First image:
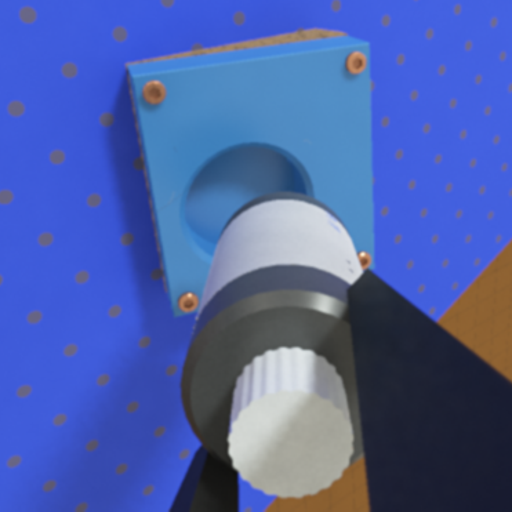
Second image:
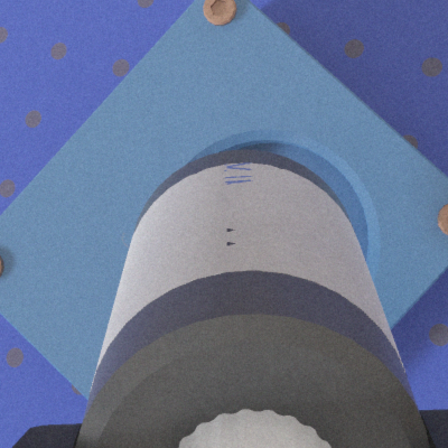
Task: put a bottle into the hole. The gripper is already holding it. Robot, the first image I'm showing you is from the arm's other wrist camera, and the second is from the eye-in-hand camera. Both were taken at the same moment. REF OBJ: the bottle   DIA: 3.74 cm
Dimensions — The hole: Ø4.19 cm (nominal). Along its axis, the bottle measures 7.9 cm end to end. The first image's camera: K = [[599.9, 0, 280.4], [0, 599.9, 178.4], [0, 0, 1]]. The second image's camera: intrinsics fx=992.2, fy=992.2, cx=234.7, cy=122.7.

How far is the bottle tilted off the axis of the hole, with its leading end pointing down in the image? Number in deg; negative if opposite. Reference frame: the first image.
7

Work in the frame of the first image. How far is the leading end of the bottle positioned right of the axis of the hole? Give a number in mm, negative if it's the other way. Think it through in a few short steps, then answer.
Leading end at [284, 255], hole at [249, 209]
Gap along the axis ≈ 35.7 mm
Pushed straight in, it lands at [251, 206]
Its miss has a component of 2.2 px right
Scale that way ≈ 2.96 px/mm
Offset = 2.2 / 2.96 = 0.7 mm
Answer: 0.7

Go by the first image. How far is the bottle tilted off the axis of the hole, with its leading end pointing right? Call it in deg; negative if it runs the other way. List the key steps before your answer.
Leading end at [284, 255]
50 mm back along its center line: [287, 347]
If it were straight, that would be at [360, 367]
The difference has a component of 70.0 px left
At about 4.79 px/mm, that's 70.0 / 4.79 = 14.6 mm
Its rear end leans asin(14.6 / 50) = 17° that way, so its leading end points right
Answer: 17

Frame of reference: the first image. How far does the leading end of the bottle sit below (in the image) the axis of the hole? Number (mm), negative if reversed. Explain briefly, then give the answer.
Leading end at [284, 255], hole at [249, 209]
Gap along the axis ≈ 35.7 mm
Pushed straight in, it lands at [251, 206]
Its miss has a component of 2.5 px up in the image
Scale that way ≈ 2.78 px/mm
Offset = 2.5 / 2.78 = 0.9 mm
Answer: -0.9
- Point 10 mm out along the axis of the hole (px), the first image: [257, 221]
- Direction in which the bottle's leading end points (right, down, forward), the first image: [-0.01, -0.24, 0.97]
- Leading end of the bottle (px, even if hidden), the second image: [243, 254]
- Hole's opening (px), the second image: [266, 242]
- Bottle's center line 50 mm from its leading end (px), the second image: [249, 407]
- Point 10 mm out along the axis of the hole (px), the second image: [262, 245]
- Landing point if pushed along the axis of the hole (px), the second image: [260, 242]
